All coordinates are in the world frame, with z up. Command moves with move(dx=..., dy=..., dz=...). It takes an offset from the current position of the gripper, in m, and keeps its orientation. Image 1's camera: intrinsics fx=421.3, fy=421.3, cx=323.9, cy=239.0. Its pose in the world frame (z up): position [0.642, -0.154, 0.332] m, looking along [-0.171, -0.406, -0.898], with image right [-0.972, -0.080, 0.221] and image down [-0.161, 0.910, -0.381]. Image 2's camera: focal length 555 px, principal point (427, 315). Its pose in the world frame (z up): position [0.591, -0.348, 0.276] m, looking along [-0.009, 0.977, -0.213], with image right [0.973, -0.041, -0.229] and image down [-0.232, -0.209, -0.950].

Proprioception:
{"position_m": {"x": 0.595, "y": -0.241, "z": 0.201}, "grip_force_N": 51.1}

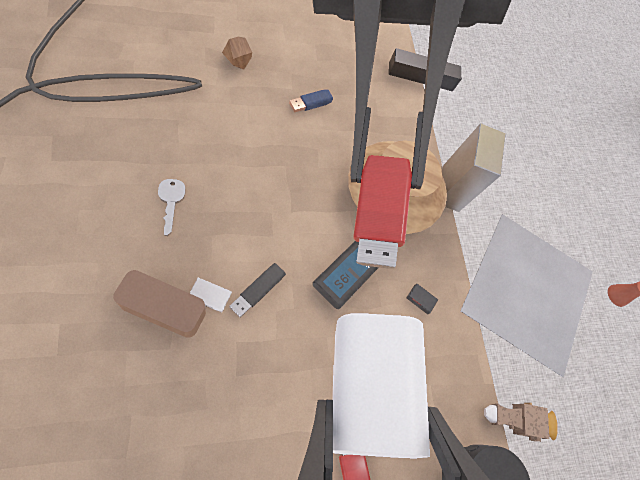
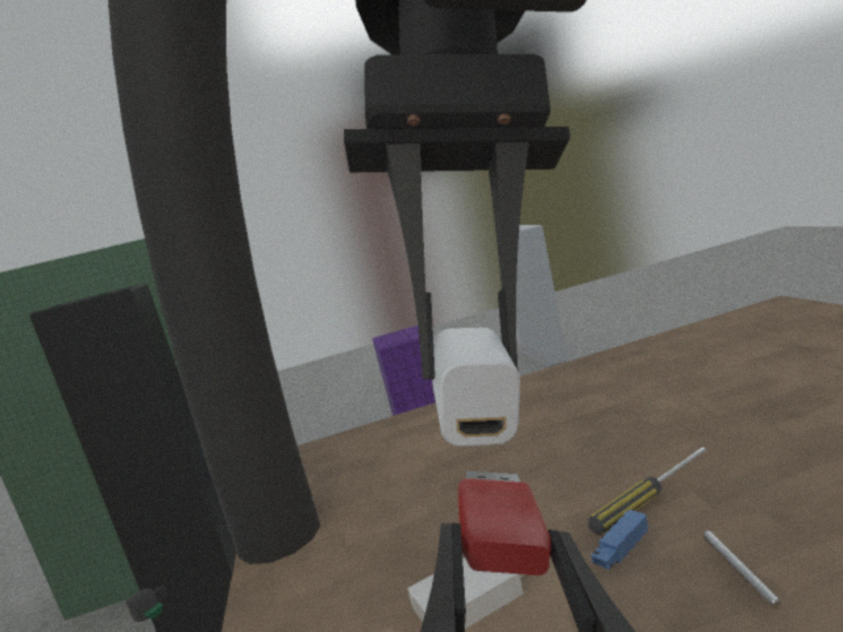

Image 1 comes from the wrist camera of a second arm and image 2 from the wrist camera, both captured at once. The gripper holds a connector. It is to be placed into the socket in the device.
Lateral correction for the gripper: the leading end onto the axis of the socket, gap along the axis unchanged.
move(dx=0.002, dy=0.000, dz=0.002)
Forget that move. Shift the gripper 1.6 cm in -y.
move(dx=0.000, dy=-0.016, dz=0.000)
